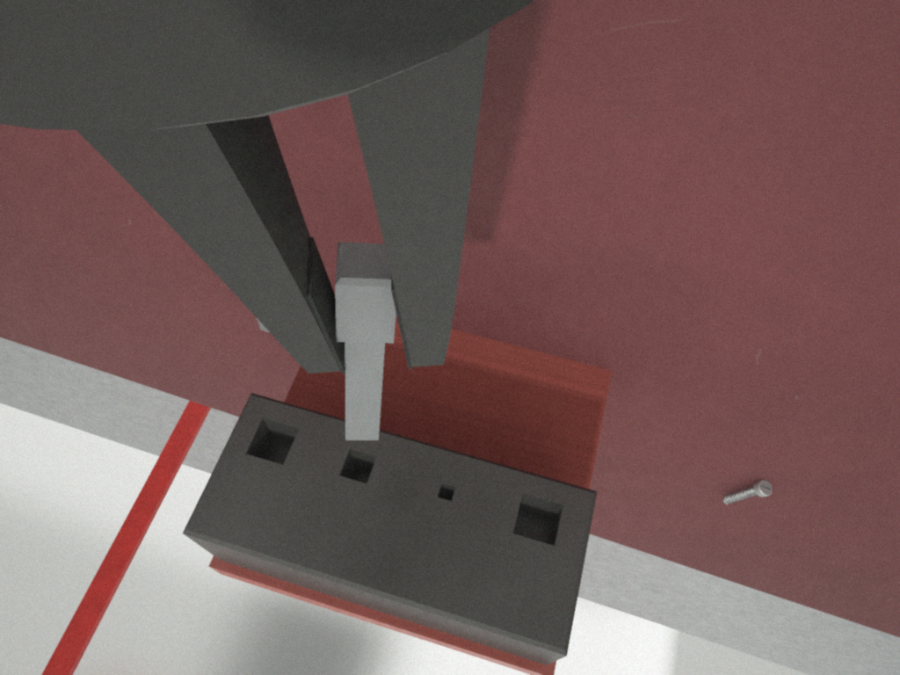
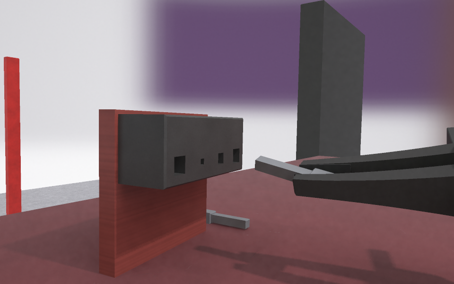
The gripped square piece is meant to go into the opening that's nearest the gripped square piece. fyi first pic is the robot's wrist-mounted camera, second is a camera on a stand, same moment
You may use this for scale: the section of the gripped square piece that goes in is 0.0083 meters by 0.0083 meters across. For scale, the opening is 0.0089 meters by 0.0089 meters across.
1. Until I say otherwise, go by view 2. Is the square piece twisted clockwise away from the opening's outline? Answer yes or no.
No
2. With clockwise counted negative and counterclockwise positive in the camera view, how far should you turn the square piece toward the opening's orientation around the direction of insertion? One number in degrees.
-19.6°
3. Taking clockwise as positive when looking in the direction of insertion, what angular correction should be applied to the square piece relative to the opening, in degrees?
19.6°
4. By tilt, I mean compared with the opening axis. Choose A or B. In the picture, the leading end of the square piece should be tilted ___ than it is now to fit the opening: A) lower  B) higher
A
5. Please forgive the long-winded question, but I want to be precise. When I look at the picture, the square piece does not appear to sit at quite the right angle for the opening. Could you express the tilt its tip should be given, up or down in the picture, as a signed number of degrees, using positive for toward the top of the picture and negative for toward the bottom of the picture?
-11.4°
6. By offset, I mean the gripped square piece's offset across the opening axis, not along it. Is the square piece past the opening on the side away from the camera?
No
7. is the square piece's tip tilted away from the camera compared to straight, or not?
yes
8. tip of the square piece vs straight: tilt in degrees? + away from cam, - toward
+1.5°
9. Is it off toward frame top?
No
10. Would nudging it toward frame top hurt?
No
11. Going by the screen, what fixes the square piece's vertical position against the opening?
Bring it higher
